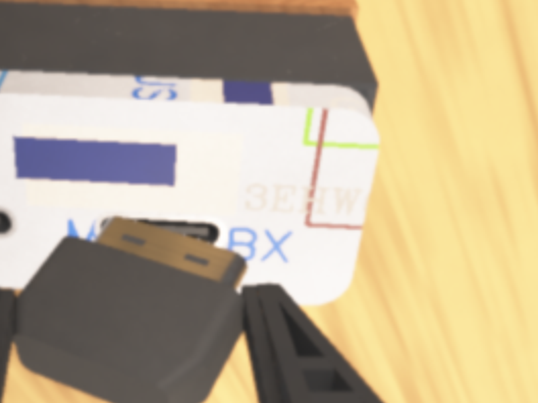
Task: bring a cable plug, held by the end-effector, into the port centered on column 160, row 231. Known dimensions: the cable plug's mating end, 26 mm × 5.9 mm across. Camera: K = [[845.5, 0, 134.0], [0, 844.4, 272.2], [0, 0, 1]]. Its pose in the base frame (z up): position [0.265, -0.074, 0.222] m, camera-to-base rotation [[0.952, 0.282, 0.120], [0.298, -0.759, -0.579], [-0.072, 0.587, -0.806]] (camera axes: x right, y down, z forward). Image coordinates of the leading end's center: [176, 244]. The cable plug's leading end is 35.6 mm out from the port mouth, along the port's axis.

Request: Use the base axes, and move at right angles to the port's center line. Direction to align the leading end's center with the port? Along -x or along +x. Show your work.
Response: Move right ≈ -3.3 mm, along [0.97, 0.26, 0.00]
Move to the far side ≈ 20.9 mm, along [0.26, -0.97, 0.00]
x: -3.3 × 0.97 + 20.9 × 0.26 = 2.2 mm
So: +x
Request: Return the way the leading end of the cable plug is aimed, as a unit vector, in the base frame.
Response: [0.31, 0.31, -0.90]
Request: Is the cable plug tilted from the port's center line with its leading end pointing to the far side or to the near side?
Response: near side
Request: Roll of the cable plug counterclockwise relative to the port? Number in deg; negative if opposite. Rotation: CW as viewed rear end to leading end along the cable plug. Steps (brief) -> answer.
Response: Across its leading end, its midline runs from [109, 223] to [248, 266]
Matched to the port, that would run from [109, 222] to [248, 268]
So it's rolled about 1° counterclockwise
So: +1
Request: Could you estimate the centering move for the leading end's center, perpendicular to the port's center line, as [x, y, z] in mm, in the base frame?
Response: [2.3, -21.1, 0.0]
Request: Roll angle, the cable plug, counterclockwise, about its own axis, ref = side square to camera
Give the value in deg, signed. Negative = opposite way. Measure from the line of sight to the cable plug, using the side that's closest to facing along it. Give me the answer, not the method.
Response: +24
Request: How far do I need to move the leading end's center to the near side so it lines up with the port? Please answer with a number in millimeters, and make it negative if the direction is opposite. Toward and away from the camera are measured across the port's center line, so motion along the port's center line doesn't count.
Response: -20.9
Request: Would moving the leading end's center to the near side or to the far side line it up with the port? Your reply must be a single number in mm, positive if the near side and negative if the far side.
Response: -20.9
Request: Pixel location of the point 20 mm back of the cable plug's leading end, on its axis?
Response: [121, 328]
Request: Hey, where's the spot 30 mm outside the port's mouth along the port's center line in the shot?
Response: [152, 317]
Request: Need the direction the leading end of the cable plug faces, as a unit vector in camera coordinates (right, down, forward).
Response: [0.45, -0.67, 0.59]
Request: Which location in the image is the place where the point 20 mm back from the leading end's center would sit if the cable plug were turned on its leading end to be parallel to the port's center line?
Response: [172, 319]
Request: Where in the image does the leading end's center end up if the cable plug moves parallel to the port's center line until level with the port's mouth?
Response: [182, 146]
